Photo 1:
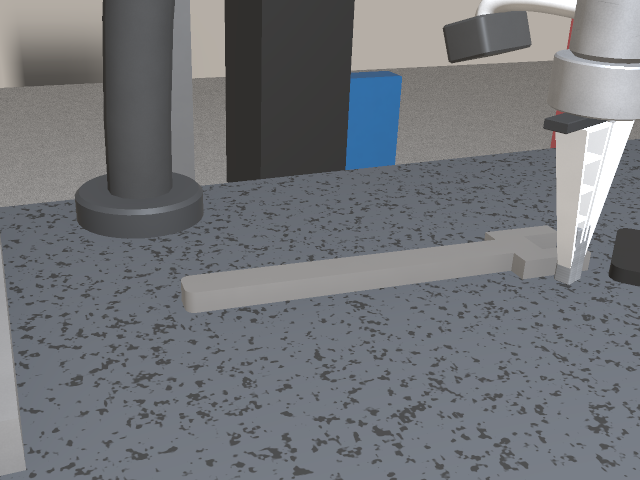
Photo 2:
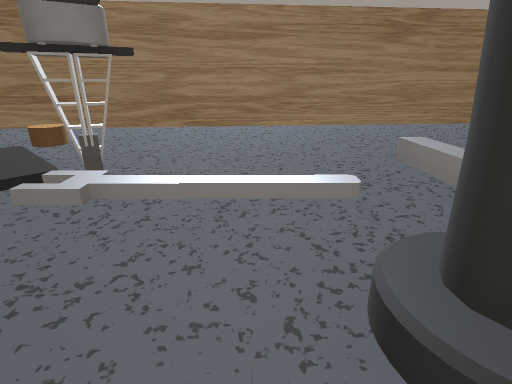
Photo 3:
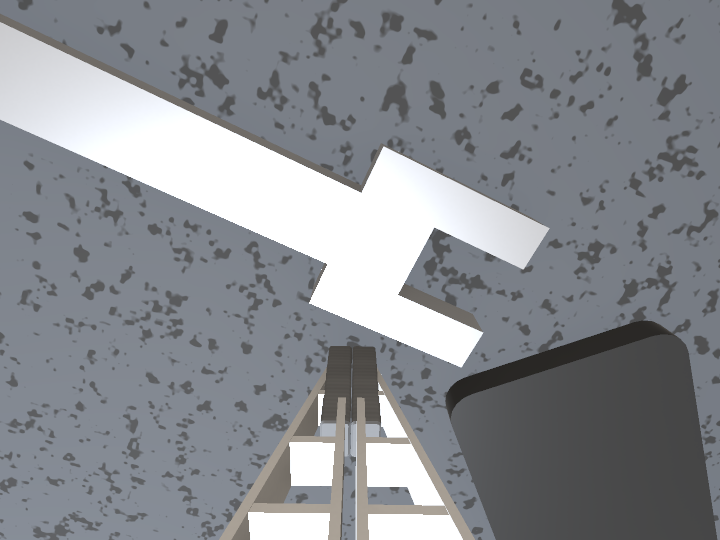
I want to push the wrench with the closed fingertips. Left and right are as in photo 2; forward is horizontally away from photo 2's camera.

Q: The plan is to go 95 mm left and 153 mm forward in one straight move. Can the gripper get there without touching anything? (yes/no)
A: yes
